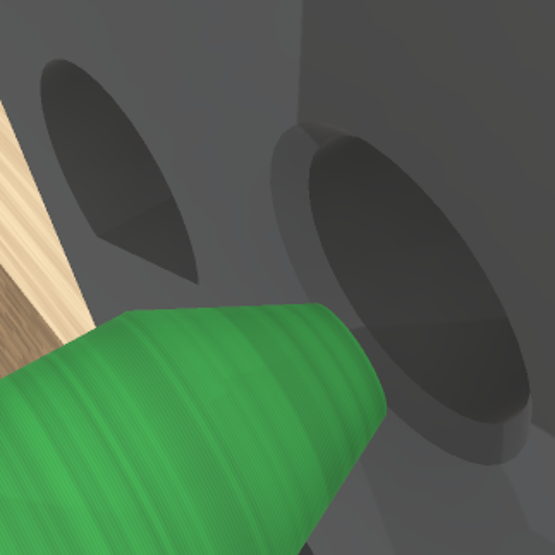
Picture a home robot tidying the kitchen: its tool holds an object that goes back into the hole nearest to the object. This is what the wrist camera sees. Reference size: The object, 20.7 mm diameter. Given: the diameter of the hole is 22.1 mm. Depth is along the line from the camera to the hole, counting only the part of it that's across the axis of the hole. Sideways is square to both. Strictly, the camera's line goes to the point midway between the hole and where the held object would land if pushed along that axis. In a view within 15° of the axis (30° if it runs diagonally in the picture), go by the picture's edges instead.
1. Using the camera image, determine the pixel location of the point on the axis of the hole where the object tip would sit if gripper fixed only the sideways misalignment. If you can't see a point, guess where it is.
(353,312)

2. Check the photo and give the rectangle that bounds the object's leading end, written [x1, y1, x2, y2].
[310, 303, 386, 418]

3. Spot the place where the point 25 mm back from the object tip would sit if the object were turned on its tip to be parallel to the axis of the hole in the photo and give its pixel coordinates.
(49,536)

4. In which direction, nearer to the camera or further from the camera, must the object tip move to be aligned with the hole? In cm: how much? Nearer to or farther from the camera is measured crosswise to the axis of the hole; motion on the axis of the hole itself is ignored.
Nearer, 0.56 cm

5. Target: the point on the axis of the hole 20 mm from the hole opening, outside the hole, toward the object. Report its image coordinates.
(145,432)

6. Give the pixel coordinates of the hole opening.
(387,292)

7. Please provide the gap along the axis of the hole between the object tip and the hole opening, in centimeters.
0.30 cm

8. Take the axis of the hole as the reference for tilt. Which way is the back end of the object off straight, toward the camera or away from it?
Away from the camera, by 6°.

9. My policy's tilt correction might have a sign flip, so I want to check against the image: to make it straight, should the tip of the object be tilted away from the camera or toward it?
The tip should be tilted away from the camera.

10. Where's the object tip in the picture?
(347,360)

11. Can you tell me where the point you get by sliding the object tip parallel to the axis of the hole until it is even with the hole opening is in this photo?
(380,341)
